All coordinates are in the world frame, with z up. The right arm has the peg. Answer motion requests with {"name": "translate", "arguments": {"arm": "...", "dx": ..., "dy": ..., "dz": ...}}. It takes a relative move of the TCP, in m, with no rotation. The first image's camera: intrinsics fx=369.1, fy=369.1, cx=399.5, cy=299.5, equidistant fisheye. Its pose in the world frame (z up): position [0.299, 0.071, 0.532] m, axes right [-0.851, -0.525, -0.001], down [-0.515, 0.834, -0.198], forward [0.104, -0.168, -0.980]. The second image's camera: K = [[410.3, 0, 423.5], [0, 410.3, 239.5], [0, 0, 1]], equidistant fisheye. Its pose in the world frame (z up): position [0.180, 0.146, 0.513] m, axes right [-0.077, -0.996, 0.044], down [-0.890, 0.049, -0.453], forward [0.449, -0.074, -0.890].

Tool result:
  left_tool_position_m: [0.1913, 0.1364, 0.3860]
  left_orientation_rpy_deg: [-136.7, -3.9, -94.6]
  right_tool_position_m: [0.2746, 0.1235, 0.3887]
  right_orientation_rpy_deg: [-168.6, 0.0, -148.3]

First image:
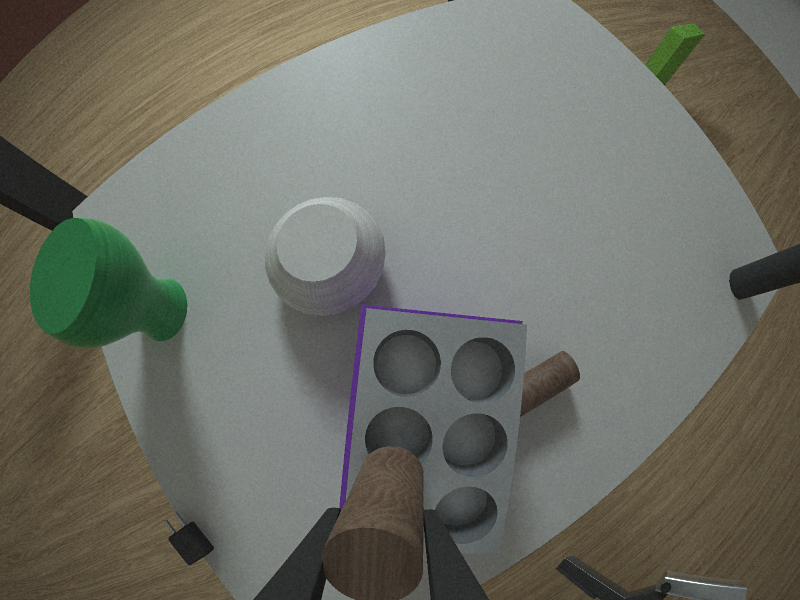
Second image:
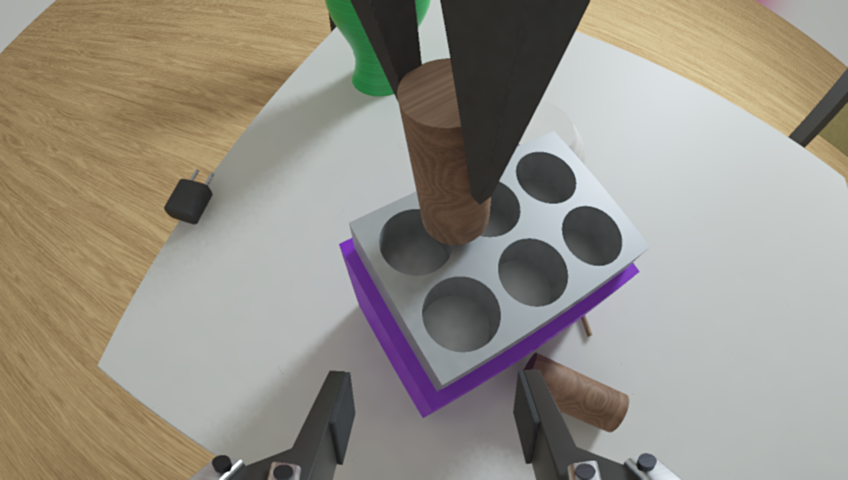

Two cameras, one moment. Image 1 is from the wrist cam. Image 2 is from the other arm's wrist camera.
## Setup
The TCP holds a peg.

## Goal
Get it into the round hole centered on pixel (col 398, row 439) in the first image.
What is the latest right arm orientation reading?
[-168.6, 0.0, -148.3]

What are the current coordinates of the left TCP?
[0.1913, 0.1364, 0.3860]

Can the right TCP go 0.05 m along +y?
{"name": "translate", "arguments": {"arm": "right", "dx": 0.0000, "dy": 0.0500, "dz": 0.0000}}

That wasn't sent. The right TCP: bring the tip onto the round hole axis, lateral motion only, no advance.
{"name": "translate", "arguments": {"arm": "right", "dx": 0.0065, "dy": -0.0168, "dz": 0.0000}}
